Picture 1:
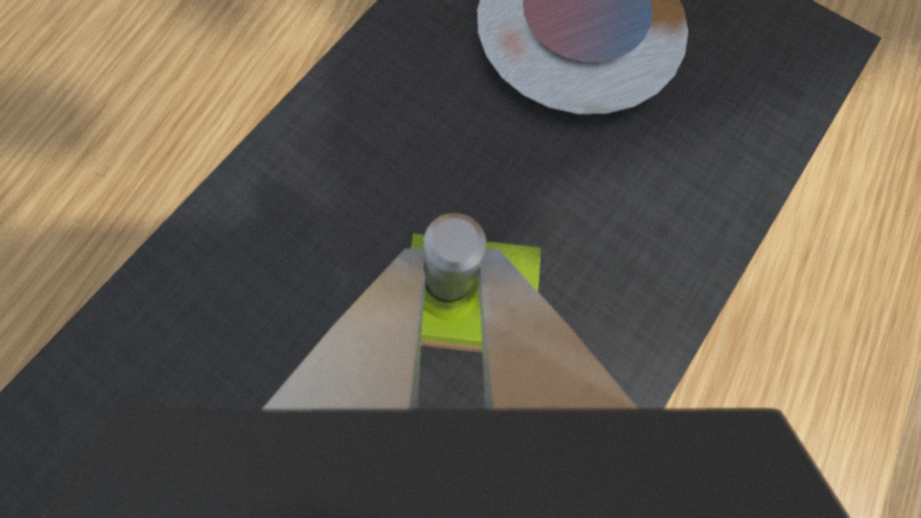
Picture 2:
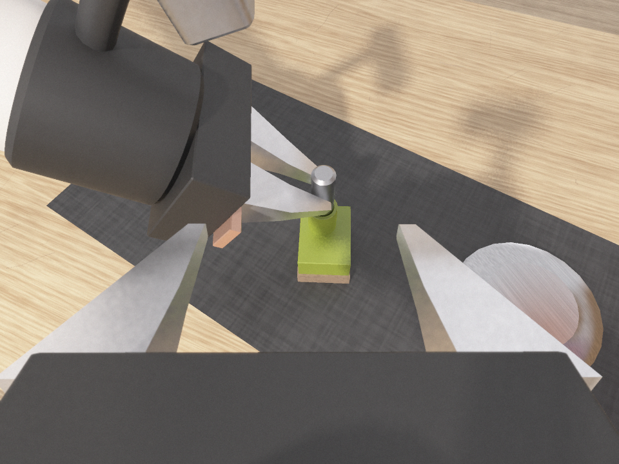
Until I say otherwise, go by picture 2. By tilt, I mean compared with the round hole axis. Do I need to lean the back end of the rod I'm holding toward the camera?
No.
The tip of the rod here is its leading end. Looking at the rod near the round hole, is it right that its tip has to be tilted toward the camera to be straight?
Yes
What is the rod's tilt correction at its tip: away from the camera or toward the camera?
The tip needs 2° toward the camera.
